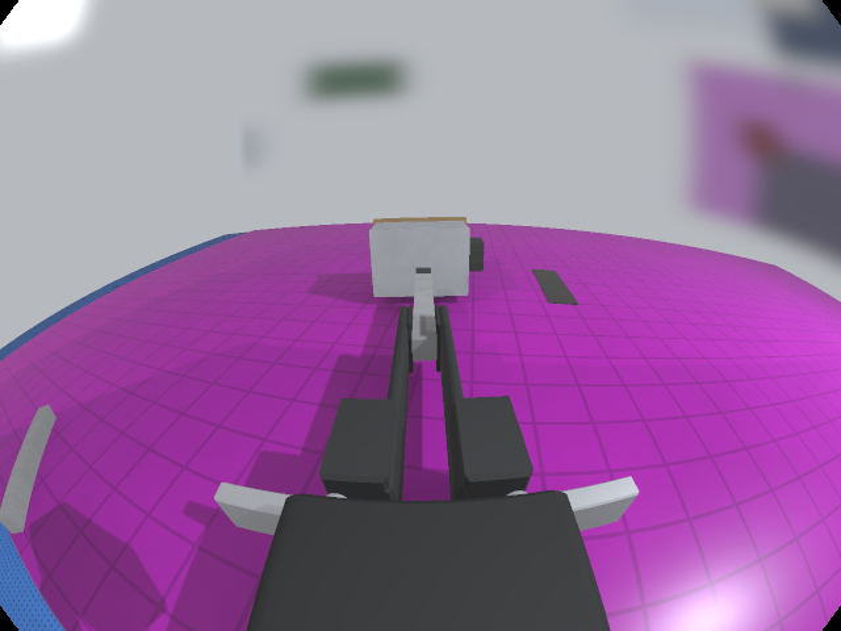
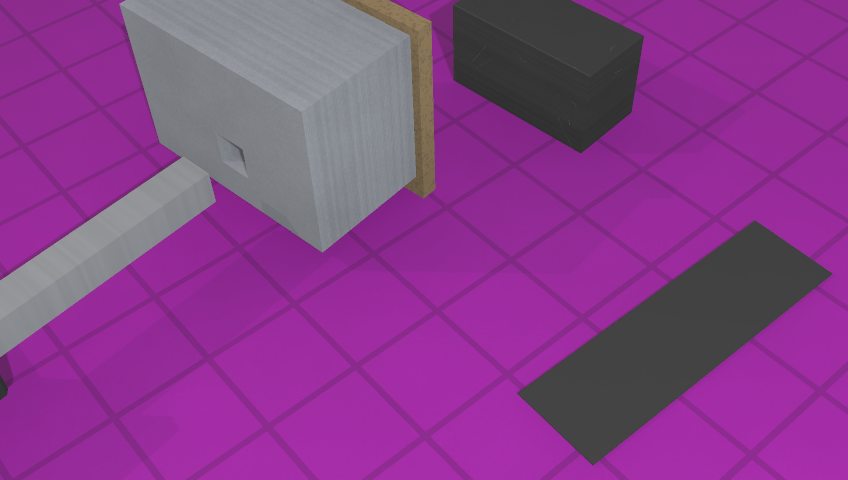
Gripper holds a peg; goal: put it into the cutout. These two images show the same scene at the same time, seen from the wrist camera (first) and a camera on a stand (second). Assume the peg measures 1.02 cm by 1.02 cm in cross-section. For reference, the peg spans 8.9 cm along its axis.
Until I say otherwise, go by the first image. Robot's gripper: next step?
It's lined up and straight, so slide it straight in.
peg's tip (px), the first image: (423, 280)
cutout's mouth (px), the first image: (423, 274)
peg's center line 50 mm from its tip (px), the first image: (423, 311)
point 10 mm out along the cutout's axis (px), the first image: (423, 279)
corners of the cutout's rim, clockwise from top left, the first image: (415, 267), (431, 267), (431, 282), (415, 282)
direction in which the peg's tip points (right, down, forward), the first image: [0.00, -0.42, 0.91]
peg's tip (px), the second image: (199, 179)
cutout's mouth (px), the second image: (232, 155)
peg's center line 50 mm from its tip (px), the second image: (38, 292)
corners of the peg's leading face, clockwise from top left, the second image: (183, 156), (208, 173), (215, 201), (190, 184)
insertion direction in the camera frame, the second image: [0.66, -0.57, 0.50]
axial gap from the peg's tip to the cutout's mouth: 11.4 mm
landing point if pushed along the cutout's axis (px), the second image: (232, 156)
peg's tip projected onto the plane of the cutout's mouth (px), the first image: (423, 275)

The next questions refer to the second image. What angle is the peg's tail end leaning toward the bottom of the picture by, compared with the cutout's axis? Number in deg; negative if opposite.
0
